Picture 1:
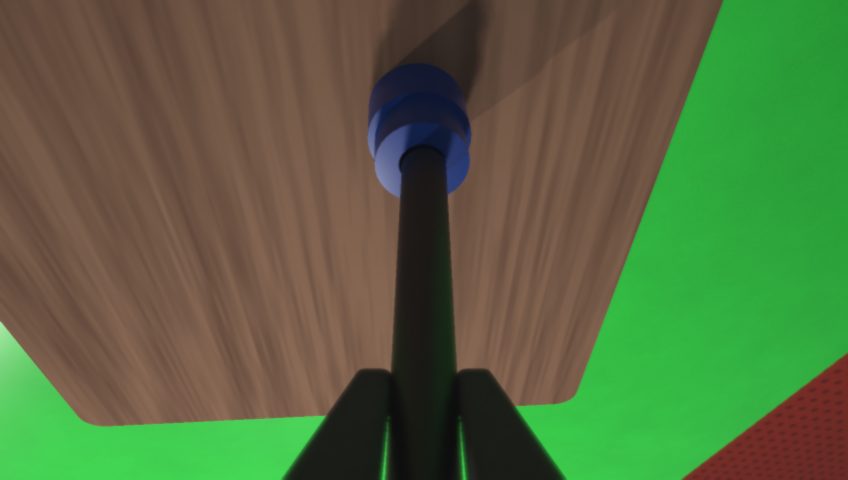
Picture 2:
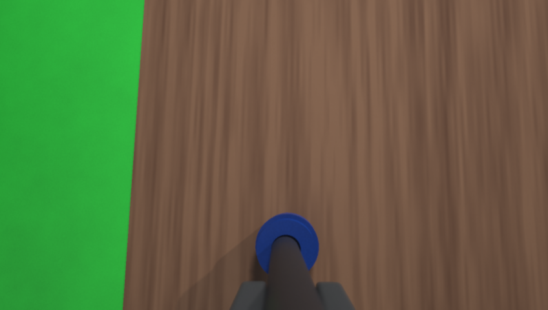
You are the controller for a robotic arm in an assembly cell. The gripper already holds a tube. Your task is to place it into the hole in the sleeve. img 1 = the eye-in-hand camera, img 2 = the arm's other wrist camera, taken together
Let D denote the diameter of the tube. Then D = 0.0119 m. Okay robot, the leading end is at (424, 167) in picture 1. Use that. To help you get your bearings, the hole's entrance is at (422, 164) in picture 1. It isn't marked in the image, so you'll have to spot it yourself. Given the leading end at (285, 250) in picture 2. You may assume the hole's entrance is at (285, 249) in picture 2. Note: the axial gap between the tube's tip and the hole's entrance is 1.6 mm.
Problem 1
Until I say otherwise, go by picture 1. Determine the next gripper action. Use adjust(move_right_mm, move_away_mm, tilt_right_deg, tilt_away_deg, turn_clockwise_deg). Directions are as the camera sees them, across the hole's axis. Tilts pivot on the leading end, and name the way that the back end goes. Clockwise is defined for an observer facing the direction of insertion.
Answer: adjust(-0.3, 0.1, 3, 1, 0)
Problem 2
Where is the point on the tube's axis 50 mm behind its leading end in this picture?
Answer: (424, 312)
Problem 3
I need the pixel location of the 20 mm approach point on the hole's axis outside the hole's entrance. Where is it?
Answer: (427, 212)
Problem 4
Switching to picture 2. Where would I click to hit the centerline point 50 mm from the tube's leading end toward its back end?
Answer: (288, 278)
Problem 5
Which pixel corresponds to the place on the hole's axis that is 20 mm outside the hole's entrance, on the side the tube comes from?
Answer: (283, 257)
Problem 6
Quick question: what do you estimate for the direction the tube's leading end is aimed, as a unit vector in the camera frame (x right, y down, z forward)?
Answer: [0.01, 0.12, 0.99]
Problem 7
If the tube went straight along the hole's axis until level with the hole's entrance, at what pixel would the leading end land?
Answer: (285, 250)
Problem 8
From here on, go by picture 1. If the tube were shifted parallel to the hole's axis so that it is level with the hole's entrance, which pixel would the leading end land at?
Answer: (423, 164)
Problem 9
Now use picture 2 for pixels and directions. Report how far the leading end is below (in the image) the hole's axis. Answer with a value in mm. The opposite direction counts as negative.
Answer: 0.1
